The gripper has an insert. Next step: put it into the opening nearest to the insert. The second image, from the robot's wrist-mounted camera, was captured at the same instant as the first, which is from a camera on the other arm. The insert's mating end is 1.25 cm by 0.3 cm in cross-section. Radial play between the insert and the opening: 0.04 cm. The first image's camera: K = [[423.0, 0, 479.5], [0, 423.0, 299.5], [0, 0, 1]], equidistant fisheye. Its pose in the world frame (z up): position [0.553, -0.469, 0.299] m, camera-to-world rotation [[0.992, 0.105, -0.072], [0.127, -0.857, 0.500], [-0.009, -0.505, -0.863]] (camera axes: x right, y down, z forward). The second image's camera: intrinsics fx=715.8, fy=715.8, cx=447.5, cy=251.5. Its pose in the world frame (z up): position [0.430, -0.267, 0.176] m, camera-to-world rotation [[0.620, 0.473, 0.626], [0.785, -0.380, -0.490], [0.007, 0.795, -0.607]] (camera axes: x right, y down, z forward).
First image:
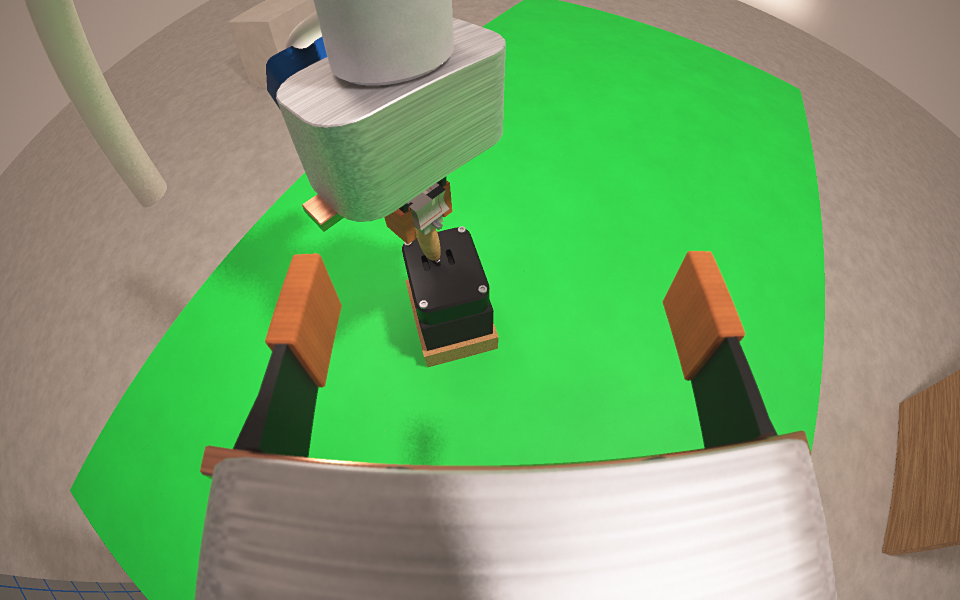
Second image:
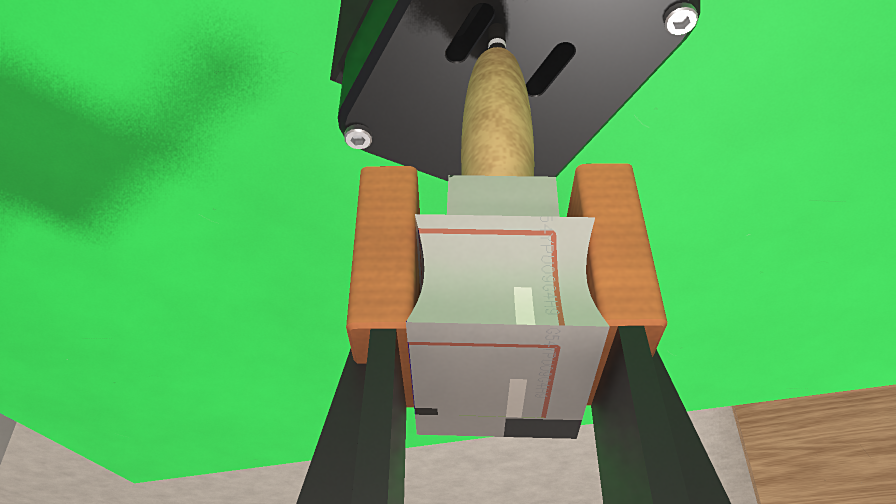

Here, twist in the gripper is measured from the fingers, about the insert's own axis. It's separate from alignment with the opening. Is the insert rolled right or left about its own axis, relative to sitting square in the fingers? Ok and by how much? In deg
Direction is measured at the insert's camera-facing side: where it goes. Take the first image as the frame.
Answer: 0 deg

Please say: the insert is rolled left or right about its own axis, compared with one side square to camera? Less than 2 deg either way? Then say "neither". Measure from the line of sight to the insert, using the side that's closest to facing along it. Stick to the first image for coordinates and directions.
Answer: right

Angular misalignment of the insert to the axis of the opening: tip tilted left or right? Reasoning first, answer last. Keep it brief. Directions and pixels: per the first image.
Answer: Tip at (434, 261)
50 mm back along its center line: (420, 211)
If it were straight, that would be at (425, 211)
The difference has a component of 4.7 px left
At about 1.72 px/mm, that's 4.7 / 1.72 = 2.7 mm
Its tail end leans asin(2.7 / 50) = 3° that way, so its tip points right
Answer: right

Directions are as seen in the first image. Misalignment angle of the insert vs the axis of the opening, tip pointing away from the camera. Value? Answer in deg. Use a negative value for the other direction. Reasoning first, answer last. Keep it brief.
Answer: Tip at (434, 261)
50 mm back along its center line: (420, 211)
If it were straight, that would be at (425, 211)
The difference has a component of 0.8 px away from the camera
At about 1.25 px/mm, that's 0.8 / 1.25 = 0.6 mm
Its tail end leans asin(0.6 / 50) = 1° that way, so its tip points toward the camera
Answer: -1

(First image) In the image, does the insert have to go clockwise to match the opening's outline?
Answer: Yes.

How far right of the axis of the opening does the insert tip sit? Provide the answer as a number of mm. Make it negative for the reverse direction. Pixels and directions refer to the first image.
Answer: 5.8

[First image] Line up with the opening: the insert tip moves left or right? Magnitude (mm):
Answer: left, 5.8 mm
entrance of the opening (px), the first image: (425, 263)
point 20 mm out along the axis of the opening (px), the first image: (422, 244)
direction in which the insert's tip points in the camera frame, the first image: [0.07, 0.50, 0.86]
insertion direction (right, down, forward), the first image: [0.01, 0.50, 0.86]
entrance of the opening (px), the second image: (469, 34)
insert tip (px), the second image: (495, 51)
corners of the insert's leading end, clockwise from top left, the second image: (488, 23), (505, 23), (502, 78), (486, 78)
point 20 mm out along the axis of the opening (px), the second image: (472, 110)
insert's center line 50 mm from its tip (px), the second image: (499, 268)
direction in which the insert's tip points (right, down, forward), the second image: [0.03, -0.77, 0.64]
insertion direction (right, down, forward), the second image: [-0.01, -0.79, 0.61]
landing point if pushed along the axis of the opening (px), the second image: (495, 49)
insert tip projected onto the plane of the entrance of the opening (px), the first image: (434, 261)

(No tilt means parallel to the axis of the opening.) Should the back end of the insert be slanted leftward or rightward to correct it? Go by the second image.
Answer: It should be slanted rightward.

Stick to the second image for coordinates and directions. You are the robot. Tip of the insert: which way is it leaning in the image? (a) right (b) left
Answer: a

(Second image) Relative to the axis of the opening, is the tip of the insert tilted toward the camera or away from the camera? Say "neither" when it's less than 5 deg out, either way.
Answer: neither

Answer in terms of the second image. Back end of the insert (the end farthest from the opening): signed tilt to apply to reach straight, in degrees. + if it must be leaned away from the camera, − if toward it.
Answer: 2°
